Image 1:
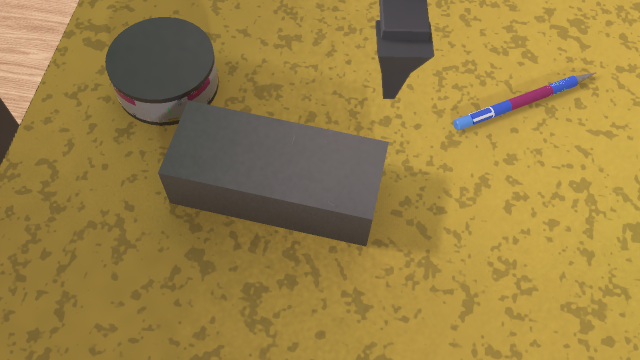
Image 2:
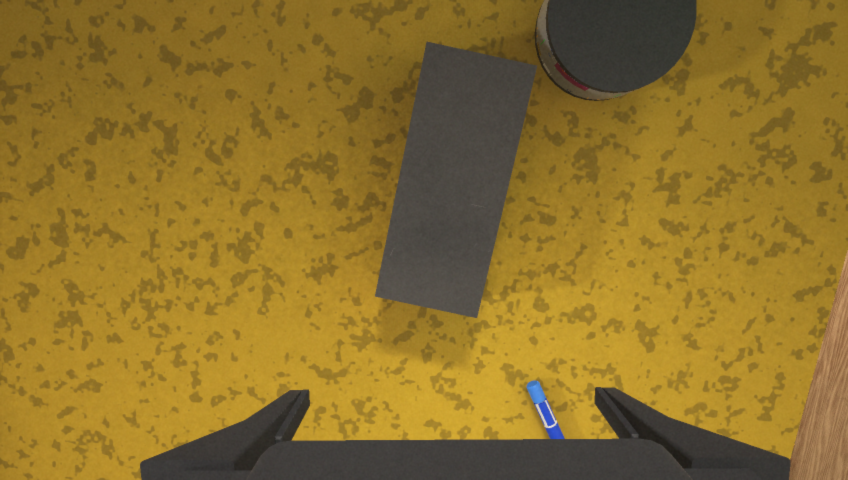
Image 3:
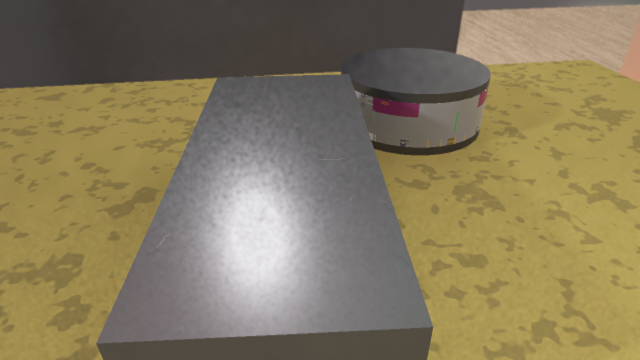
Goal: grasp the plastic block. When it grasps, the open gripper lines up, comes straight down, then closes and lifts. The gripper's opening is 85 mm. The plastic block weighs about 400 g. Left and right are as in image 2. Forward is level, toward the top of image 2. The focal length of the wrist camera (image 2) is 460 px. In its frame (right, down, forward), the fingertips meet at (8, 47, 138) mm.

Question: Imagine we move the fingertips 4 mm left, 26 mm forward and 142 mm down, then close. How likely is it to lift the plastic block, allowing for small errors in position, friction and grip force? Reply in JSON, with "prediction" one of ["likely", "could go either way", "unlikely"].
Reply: {"prediction": "could go either way"}
